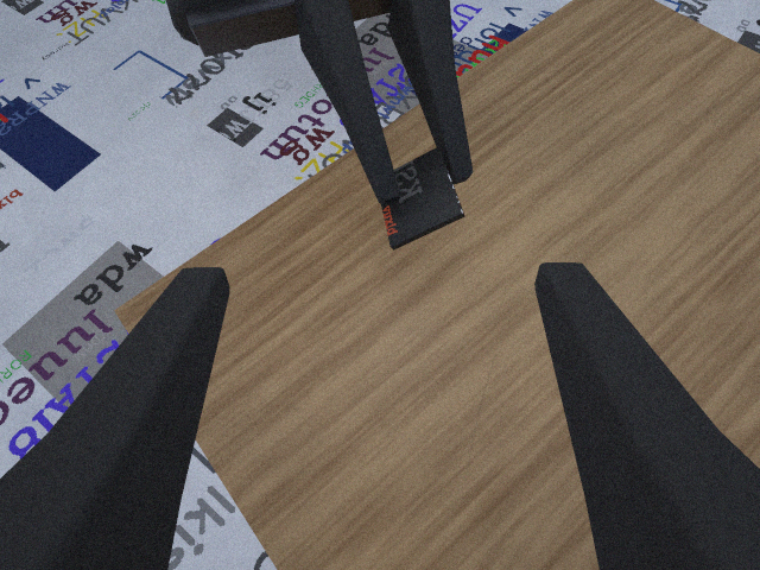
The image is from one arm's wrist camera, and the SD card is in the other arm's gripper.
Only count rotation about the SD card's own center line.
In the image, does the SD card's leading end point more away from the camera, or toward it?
Toward

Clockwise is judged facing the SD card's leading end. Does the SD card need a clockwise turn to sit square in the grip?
Yes

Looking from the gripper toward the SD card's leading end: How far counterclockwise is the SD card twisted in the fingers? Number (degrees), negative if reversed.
-23

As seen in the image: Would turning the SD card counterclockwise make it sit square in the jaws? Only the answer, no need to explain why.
No
